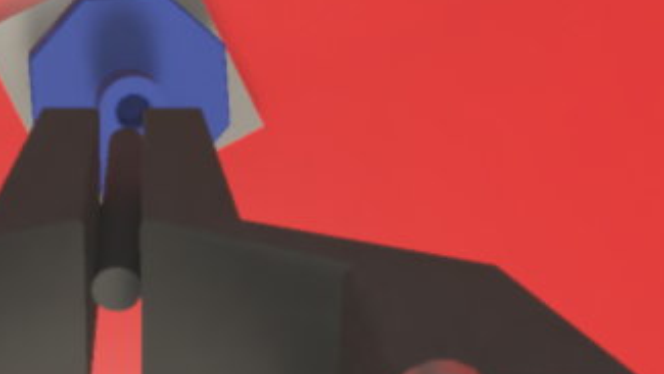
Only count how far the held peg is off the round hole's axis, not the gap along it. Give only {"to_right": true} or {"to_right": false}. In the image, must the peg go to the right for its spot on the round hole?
{"to_right": true}
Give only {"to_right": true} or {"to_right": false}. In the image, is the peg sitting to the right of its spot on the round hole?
{"to_right": false}
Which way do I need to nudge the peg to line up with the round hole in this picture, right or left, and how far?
Right, 3.1 mm
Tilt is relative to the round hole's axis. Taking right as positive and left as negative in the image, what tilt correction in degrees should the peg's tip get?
-6°
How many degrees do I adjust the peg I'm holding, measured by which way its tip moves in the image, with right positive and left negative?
-6°
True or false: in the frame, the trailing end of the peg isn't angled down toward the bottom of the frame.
False
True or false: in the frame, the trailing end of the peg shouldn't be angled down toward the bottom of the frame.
True
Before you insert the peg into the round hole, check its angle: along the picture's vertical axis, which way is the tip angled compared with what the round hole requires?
Up
